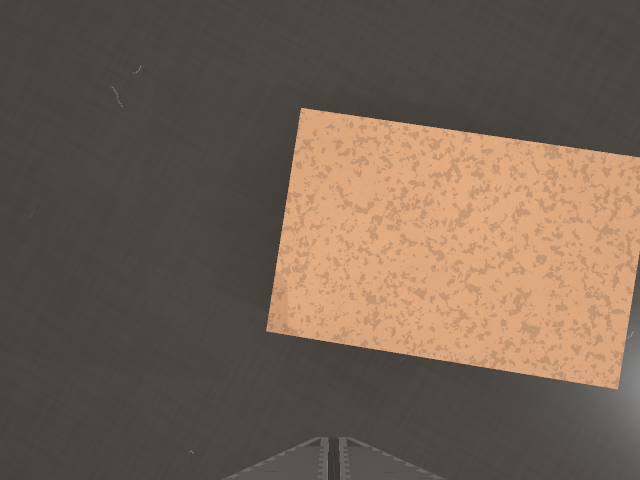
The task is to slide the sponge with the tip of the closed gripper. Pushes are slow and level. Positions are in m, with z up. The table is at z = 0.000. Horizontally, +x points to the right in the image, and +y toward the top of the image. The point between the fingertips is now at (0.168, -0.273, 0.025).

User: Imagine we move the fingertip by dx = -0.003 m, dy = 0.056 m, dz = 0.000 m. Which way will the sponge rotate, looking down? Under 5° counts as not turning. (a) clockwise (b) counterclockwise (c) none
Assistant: a

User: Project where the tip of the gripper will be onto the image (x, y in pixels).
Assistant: (324, 273)

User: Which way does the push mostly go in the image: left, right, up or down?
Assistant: up

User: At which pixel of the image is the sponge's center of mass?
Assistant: (442, 246)
